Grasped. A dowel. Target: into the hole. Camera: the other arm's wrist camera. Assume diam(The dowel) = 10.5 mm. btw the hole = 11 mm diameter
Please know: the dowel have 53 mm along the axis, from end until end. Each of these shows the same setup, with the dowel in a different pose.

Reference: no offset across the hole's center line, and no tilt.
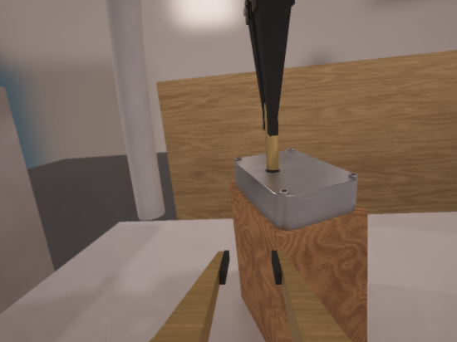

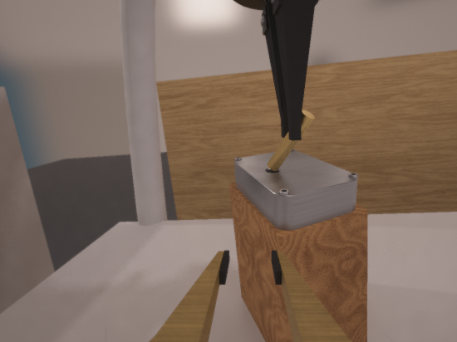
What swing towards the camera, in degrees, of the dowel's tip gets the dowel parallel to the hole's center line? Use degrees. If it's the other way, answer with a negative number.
+19
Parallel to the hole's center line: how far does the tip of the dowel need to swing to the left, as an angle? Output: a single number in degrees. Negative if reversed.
-30
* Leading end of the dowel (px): (272, 166)
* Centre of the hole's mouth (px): (272, 170)
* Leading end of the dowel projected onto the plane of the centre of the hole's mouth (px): (272, 170)

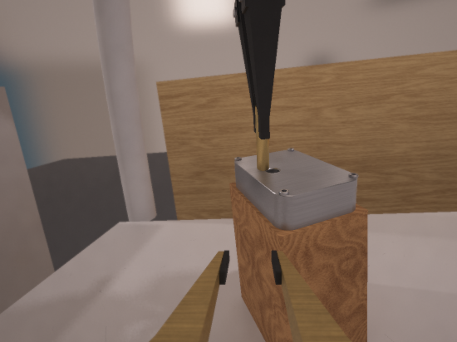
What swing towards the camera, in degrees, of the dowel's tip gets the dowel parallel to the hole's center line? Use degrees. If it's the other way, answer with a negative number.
+10
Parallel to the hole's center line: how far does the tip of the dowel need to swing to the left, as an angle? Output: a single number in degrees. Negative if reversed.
-1
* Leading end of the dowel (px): (263, 167)
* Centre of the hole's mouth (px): (272, 170)
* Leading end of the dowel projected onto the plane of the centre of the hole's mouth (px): (263, 168)

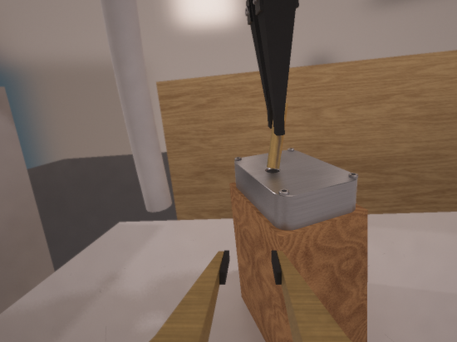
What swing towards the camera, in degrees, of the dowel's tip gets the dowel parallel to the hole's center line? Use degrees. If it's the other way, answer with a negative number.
-19
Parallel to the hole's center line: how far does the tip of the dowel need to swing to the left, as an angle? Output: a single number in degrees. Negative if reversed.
-9
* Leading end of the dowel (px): (272, 168)
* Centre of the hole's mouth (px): (272, 170)
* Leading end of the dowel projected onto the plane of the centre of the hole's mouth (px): (273, 171)

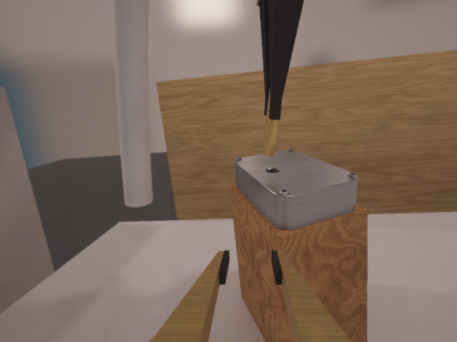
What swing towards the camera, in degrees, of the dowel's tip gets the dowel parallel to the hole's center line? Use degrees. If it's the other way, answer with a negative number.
+2
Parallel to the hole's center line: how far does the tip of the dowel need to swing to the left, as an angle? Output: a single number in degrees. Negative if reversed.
-9
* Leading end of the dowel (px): (268, 154)
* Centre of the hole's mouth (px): (272, 170)
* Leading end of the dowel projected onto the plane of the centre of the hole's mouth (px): (268, 170)

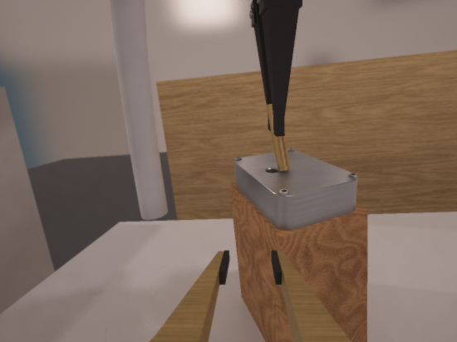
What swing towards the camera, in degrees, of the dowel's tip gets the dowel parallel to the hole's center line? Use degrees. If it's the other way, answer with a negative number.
-9
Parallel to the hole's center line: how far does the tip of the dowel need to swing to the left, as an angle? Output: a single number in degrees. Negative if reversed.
+9
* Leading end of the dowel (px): (284, 169)
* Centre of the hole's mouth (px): (272, 170)
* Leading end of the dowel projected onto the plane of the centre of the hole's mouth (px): (284, 171)

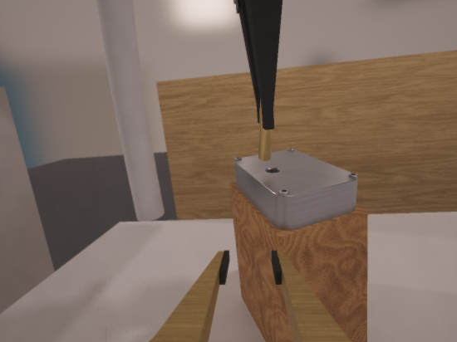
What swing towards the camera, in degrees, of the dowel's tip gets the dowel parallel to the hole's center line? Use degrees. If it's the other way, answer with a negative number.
+18
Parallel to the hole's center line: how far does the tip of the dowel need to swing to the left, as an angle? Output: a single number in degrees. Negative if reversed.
-4
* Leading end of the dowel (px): (264, 157)
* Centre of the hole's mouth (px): (272, 170)
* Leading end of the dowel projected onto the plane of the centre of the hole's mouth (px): (265, 169)

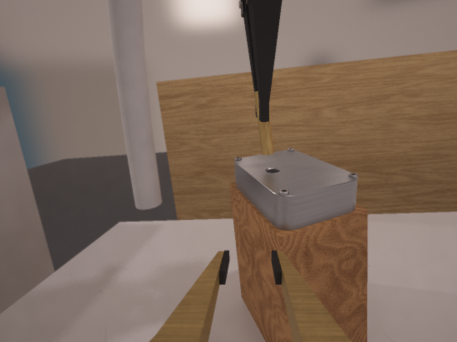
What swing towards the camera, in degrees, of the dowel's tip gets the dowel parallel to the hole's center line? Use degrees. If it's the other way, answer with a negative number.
-1
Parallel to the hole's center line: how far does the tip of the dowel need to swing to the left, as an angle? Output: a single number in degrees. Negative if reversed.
+5
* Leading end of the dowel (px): (267, 153)
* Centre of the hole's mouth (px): (272, 170)
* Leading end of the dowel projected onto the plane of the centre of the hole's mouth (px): (268, 165)
